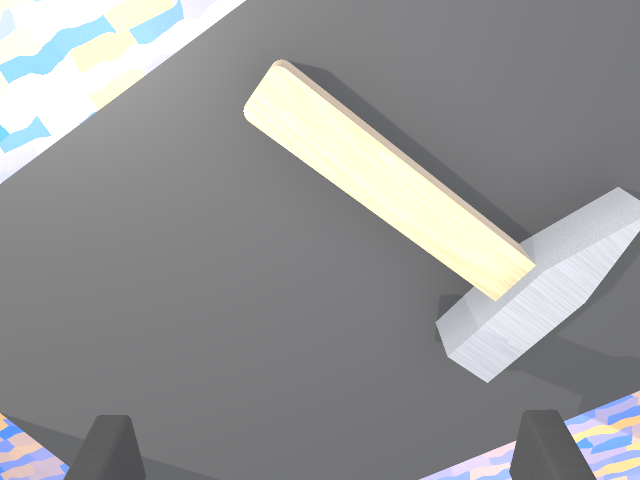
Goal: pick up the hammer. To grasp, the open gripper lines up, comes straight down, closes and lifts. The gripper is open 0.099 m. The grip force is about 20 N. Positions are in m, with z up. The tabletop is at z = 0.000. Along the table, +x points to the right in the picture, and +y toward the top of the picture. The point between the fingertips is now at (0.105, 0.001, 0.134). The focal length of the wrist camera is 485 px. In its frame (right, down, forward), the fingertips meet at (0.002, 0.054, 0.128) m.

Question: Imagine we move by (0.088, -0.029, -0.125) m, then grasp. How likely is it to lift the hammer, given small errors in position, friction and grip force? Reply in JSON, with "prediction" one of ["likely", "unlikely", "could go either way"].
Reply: {"prediction": "could go either way"}

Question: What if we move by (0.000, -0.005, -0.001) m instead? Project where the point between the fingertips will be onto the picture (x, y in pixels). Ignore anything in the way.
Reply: (326, 454)

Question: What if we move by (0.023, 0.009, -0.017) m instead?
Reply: (405, 375)
